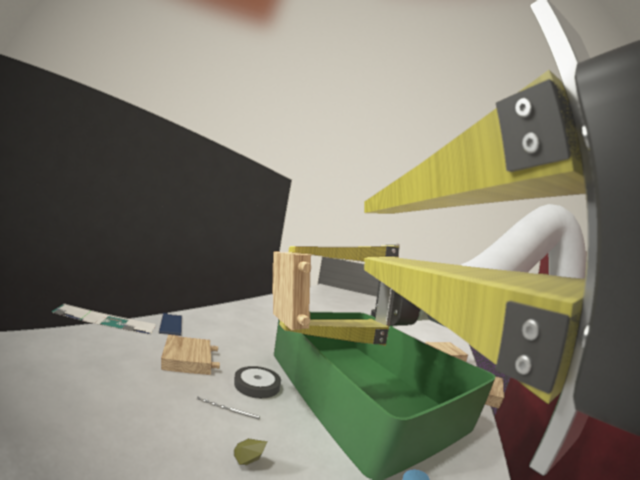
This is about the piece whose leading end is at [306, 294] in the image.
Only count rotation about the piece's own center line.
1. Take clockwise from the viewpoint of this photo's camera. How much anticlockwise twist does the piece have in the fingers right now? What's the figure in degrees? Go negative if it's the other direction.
5.8
